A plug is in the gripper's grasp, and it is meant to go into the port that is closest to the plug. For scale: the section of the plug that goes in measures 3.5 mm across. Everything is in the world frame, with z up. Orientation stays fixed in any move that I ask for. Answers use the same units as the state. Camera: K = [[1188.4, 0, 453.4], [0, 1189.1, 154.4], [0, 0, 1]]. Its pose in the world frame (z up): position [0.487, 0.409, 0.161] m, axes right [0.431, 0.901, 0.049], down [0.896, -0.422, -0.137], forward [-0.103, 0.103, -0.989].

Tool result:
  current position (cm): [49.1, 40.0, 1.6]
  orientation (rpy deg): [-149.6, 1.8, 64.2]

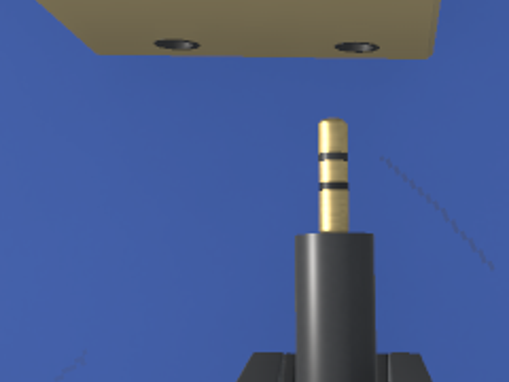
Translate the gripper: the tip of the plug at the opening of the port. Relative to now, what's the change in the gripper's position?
[-0.7, 0.6, 0.1]
